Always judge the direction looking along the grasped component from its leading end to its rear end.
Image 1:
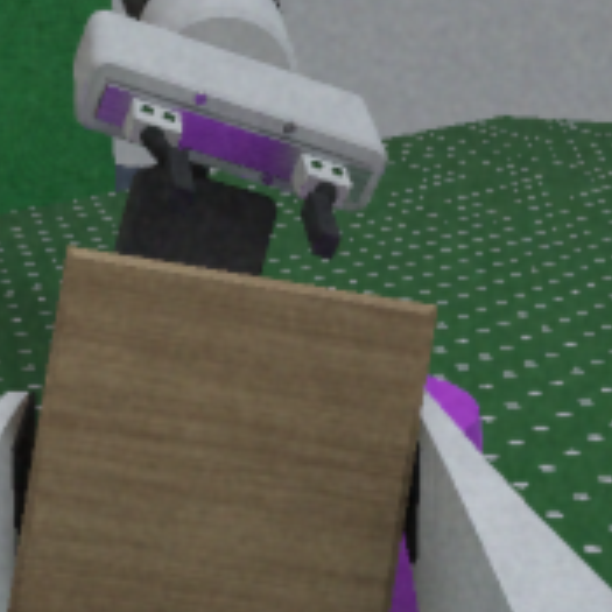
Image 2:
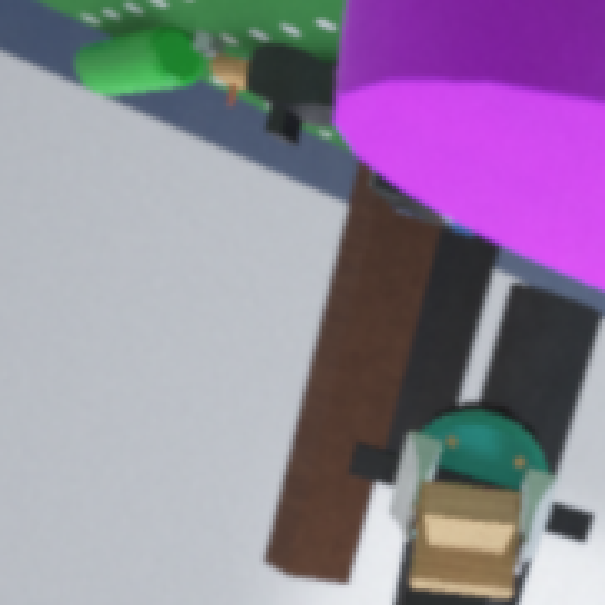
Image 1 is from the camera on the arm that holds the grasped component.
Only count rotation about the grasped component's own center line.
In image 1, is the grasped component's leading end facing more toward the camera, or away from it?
away

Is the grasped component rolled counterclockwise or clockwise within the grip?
counterclockwise

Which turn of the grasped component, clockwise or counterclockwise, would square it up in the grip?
clockwise
